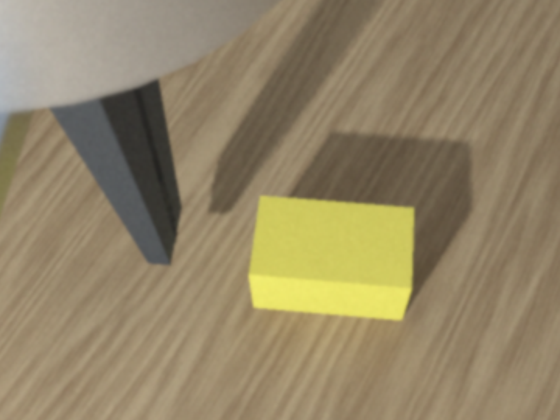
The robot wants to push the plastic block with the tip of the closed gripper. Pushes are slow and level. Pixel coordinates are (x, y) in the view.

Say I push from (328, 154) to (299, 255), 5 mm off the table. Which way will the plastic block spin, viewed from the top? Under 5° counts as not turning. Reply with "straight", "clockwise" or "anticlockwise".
anticlockwise
